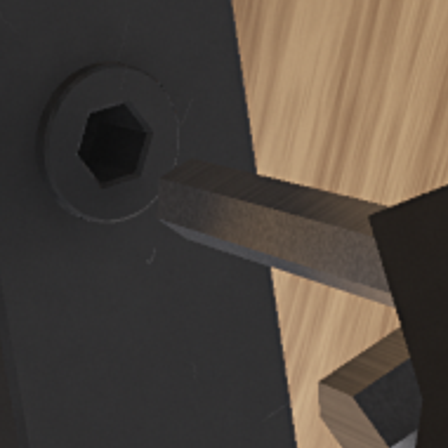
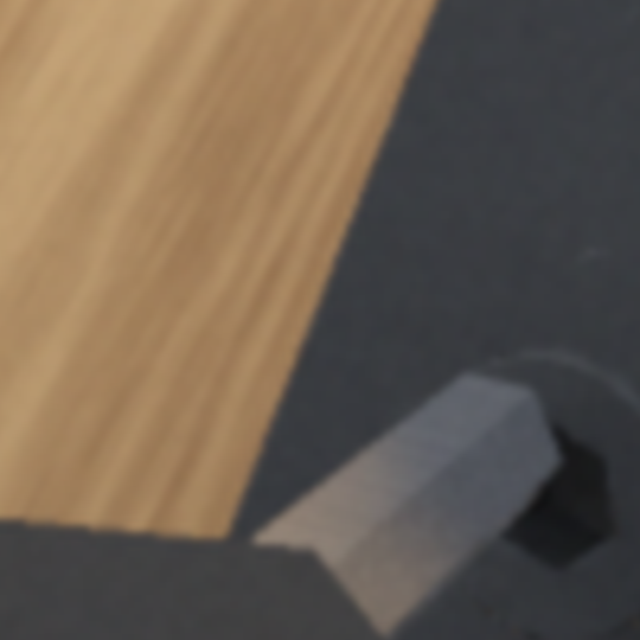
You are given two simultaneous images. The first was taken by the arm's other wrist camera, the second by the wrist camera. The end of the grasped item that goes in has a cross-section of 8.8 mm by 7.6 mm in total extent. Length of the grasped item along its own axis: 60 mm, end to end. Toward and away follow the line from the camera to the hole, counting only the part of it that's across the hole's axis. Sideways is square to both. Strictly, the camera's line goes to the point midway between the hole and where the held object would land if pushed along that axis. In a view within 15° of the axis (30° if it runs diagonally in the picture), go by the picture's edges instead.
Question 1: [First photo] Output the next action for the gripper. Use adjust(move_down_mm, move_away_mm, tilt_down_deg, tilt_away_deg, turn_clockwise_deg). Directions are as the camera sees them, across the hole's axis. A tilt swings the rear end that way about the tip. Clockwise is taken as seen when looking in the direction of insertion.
adjust(-3.8, -3.9, 0, 6, 15)
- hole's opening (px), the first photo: [114, 143]
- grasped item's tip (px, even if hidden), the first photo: [186, 197]
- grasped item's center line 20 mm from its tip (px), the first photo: [289, 227]
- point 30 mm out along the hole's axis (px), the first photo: [285, 185]
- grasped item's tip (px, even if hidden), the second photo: [495, 440]
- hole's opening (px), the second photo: [547, 497]
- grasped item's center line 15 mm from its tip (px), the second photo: [414, 512]
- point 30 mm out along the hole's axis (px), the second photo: [352, 606]
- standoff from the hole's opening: 10.2 mm
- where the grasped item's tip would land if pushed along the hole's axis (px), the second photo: [553, 412]
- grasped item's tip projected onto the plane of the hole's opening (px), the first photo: [134, 183]
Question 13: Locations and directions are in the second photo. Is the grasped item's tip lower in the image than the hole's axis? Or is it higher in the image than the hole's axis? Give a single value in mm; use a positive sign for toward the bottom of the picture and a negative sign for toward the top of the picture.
-4.4
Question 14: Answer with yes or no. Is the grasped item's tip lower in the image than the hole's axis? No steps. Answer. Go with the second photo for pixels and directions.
no
